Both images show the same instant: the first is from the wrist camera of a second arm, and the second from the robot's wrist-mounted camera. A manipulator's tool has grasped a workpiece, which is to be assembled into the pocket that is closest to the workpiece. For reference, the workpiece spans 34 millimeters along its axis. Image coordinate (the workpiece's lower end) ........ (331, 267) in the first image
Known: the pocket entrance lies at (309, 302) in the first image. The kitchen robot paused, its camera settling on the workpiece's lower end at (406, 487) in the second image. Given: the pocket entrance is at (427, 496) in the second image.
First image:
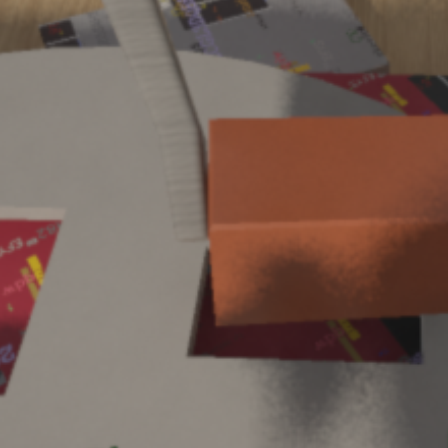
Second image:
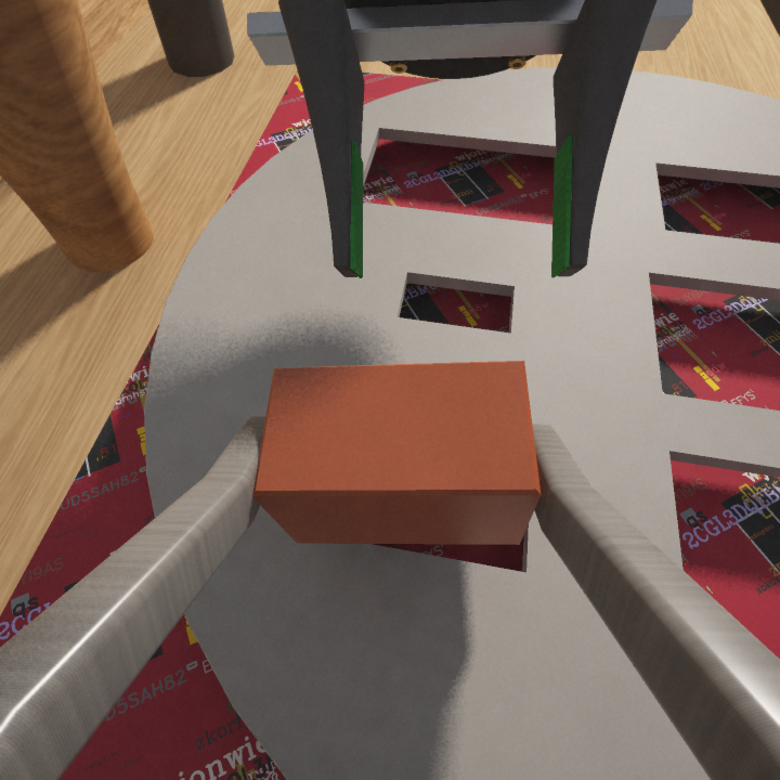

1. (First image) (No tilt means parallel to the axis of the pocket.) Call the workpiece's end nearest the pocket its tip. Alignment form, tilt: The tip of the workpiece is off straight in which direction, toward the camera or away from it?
The tip is off straight by 2° toward the camera.
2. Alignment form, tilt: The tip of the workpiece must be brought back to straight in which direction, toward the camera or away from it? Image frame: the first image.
The tip must be brought back 2° away from the camera.
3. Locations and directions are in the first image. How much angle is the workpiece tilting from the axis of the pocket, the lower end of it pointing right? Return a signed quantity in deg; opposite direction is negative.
-6
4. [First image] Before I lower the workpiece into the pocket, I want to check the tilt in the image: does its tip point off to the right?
No
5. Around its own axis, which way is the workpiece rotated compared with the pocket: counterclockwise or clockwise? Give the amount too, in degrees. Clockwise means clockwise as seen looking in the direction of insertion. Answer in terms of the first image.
Counterclockwise, 8°
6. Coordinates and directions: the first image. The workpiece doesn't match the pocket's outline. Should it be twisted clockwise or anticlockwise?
clockwise
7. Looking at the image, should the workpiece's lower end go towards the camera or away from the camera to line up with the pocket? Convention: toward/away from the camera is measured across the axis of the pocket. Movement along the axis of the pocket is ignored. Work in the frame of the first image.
Towards
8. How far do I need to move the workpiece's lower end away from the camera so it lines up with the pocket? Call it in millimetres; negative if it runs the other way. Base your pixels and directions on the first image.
-2.2
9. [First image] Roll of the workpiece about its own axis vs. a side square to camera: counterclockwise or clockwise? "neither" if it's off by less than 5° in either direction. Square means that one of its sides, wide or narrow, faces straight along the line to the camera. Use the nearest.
Counterclockwise
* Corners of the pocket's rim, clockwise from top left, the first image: (206, 246), (421, 252), (424, 364), (186, 356)
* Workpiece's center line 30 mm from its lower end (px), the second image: (395, 432)
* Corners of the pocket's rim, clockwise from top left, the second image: (342, 431), (531, 462), (526, 572), (315, 533)
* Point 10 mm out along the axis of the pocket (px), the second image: (429, 481)
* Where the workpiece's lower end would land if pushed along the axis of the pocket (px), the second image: (405, 503)
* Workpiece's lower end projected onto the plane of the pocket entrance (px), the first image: (332, 292)
